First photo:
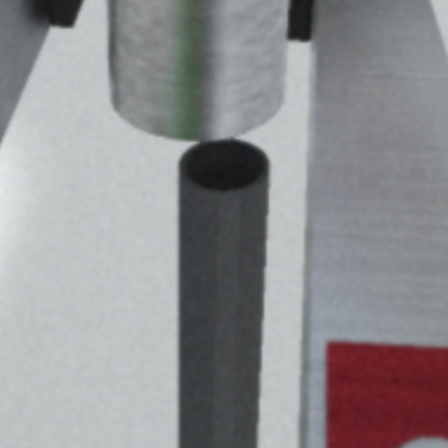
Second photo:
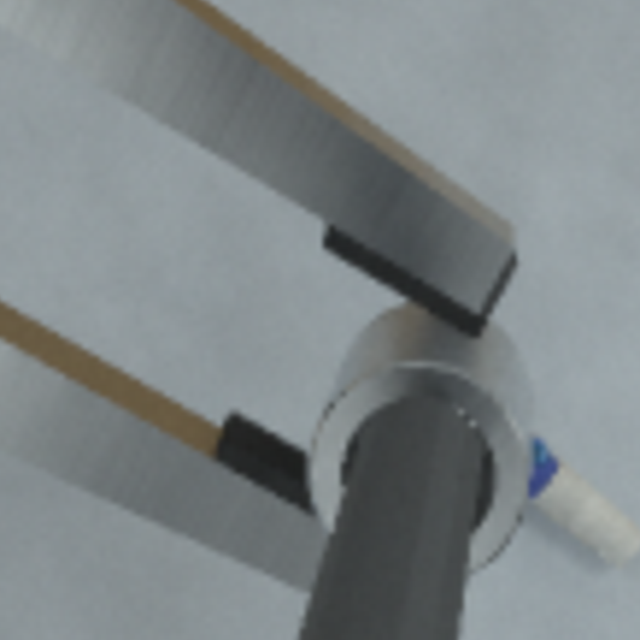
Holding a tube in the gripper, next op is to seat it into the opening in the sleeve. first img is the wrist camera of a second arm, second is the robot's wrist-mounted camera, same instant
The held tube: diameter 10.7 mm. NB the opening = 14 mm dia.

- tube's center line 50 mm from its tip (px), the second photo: x=385, y=615

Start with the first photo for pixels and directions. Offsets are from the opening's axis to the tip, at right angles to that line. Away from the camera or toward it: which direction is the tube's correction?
Away from the camera.

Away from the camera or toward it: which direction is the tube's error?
Toward the camera.
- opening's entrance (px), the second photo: x=418, y=477
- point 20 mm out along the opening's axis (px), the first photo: x=196, y=231
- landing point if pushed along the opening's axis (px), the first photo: x=225, y=99
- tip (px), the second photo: x=419, y=459
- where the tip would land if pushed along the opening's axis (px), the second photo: x=423, y=437
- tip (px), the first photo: x=224, y=164
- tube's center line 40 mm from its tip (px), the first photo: x=218, y=414
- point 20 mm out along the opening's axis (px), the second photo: x=407, y=531
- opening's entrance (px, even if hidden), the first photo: x=198, y=92
